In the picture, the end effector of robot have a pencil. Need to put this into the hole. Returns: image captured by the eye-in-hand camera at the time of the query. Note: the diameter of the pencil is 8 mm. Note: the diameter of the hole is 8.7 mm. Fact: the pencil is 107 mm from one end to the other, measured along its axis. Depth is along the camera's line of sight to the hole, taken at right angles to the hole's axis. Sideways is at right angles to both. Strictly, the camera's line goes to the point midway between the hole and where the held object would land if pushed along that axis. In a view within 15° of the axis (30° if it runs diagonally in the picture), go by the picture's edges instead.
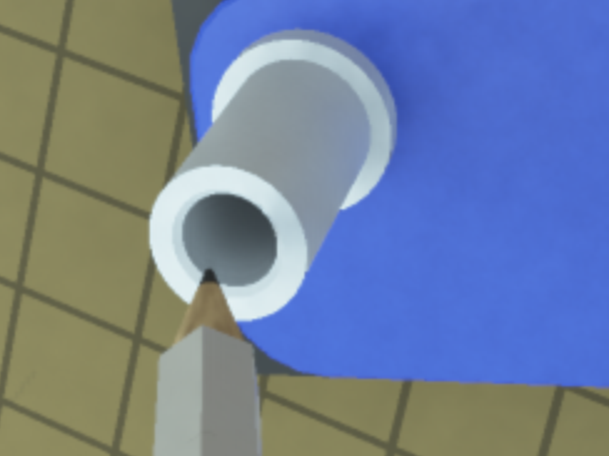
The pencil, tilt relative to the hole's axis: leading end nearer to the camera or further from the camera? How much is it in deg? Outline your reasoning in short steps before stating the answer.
Leading end at [209, 272]
20 mm back along its center line: [209, 385]
If it were straight, that would be at [127, 401]
The difference has a component of 52.1 px nearer to the camera
At about 11.55 px/mm, that's 52.1 / 11.55 = 4.5 mm
Its tail end leans asin(4.5 / 20) = 13° that way, so its leading end points further from the camera
Answer: further, 13°
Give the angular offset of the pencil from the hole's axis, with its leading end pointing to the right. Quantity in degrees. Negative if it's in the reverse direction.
-13
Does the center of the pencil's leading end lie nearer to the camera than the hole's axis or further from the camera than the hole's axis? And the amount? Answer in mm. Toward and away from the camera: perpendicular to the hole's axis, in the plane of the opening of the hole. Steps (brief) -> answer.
Leading end at [209, 272], hole at [227, 243]
Gap along the axis ≈ 5.0 mm
Pushed straight in, it lands at [226, 245]
Its miss has a component of 1.7 px further from the camera
Scale that way ≈ 10.13 px/mm
Offset = 1.7 / 10.13 = 0.2 mm
Answer: further, 0.2 mm
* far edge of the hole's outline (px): [203, 280]
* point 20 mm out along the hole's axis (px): [150, 364]
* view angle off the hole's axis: 32°
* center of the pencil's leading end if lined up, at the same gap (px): [209, 271]
